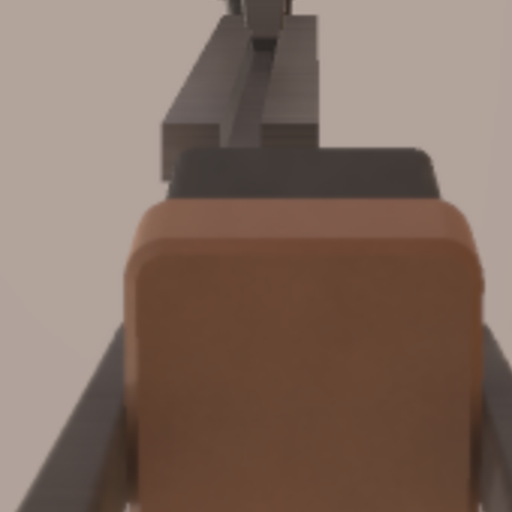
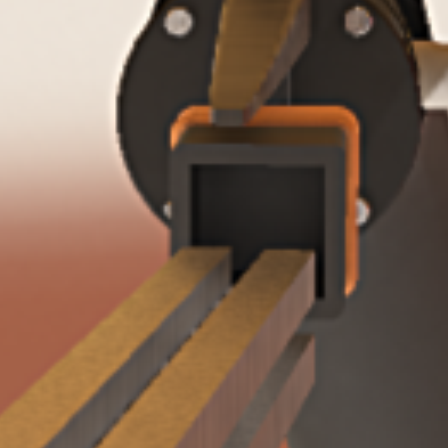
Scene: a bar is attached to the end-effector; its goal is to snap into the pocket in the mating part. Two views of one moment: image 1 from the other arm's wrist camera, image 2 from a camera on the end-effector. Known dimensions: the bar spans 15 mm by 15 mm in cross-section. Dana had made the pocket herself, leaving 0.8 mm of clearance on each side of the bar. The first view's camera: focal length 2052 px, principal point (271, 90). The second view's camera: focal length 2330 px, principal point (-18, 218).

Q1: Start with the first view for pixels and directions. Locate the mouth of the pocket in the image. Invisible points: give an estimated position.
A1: (303, 272)
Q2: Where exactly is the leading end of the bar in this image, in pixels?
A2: (240, 202)
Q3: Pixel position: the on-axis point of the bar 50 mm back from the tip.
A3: (255, 131)
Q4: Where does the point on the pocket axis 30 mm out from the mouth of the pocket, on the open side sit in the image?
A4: (303, 183)
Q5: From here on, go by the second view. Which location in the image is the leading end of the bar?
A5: (248, 314)
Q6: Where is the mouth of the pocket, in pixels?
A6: (256, 231)
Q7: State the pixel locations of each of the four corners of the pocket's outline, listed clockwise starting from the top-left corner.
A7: (189, 164), (325, 165), (324, 299), (188, 297)
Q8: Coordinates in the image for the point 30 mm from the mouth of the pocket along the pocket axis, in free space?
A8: (244, 273)
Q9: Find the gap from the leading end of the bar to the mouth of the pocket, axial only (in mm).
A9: 23 mm
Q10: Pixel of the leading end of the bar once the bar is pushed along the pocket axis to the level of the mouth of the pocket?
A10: (256, 279)
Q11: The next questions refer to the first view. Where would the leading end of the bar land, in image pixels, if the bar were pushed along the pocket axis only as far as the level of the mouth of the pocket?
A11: (232, 271)
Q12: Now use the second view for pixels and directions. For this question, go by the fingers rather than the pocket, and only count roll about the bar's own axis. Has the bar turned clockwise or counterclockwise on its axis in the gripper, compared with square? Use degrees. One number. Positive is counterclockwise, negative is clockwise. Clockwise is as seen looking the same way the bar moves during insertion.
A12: 0
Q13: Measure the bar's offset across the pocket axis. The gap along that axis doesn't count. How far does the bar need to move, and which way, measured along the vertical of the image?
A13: 6 mm toward the top
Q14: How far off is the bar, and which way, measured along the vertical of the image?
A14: 6 mm toward the bottom
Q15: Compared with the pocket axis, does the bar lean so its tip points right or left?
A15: Right
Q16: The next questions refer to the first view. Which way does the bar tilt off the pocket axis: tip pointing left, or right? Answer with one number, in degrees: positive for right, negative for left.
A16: -1
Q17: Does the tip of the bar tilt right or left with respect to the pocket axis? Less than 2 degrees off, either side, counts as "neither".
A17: neither
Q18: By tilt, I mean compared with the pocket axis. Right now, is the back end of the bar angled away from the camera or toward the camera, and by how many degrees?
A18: Away from the camera, 5 degrees
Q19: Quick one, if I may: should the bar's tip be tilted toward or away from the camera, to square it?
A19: Away
